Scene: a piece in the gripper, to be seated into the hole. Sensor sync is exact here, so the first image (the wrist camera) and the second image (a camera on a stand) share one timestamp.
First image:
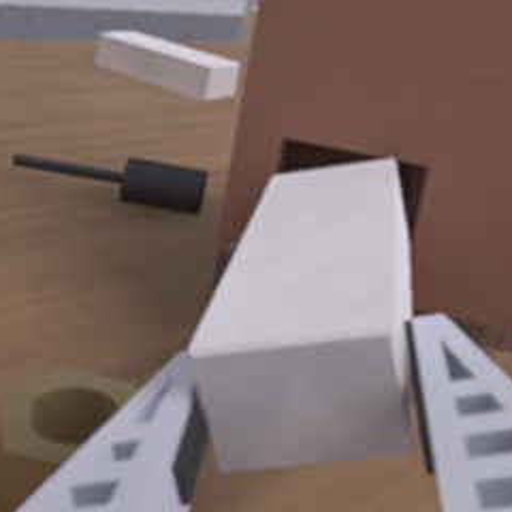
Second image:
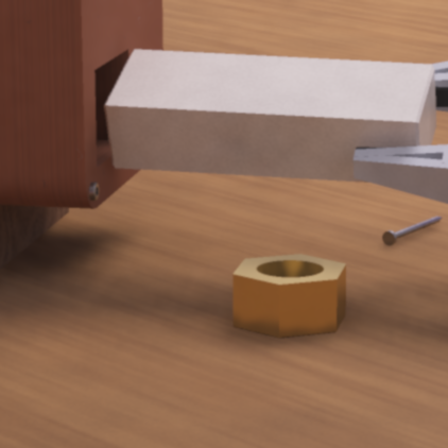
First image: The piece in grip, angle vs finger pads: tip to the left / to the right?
Right
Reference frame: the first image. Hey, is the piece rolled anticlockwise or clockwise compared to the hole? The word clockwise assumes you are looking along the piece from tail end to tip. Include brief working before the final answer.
Across its tip, its midline runs from [284, 213] to [397, 197]
Matched to the hole, that would run from [284, 193] to [397, 217]
So it's rolled about 21° anticlockwise
So: Anticlockwise
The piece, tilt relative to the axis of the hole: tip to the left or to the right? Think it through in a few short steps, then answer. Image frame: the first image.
Tip at [340, 205]
50 mm back along its center line: [321, 301]
If it were straight, that would be at [332, 302]
The difference has a component of 11.0 px to the left
At about 5.78 px/mm, that's 11.0 / 5.78 = 1.9 mm
Its tail end leans asin(1.9 / 50) = 2° that way, so its tip points to the right
So: Right
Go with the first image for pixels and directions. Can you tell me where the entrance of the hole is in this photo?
[345, 202]
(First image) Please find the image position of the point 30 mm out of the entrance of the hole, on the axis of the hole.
[342, 252]
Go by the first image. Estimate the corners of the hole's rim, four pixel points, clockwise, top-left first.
[282, 137], [429, 166], [406, 266], [263, 237]
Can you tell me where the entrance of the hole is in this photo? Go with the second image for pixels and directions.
[113, 106]
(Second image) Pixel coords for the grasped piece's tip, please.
[121, 107]
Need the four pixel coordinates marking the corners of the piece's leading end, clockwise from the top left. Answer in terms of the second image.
[131, 52], [138, 109], [112, 163], [104, 106]
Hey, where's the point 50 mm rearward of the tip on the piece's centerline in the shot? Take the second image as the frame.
[308, 117]
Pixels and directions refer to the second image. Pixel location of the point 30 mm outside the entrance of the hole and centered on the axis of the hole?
[225, 111]
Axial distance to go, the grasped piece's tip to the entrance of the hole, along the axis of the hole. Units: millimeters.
2.7 mm
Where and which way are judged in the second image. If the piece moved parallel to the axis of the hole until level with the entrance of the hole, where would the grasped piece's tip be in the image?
[112, 107]
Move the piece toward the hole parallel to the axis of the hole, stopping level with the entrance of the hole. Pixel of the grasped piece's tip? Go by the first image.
[340, 201]
